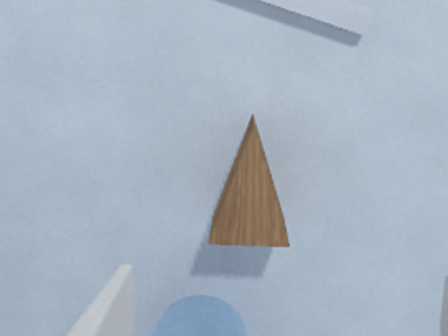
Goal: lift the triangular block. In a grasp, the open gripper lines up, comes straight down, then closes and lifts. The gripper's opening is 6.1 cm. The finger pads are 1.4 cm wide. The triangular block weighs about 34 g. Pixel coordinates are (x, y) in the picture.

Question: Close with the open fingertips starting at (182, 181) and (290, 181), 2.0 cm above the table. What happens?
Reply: It's held firmly, and lifts cleanly.
